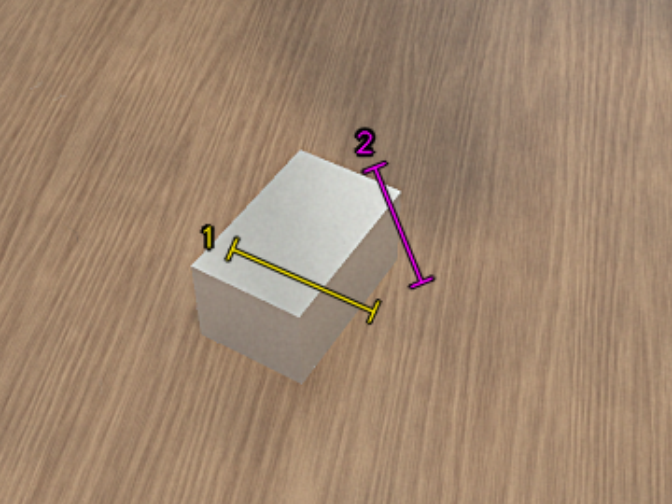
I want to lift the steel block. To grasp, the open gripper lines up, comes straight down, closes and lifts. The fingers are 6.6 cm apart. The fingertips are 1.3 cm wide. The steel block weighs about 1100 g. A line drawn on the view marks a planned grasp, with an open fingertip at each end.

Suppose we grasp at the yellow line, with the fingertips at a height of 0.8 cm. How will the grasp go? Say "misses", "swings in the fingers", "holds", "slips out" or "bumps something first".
holds
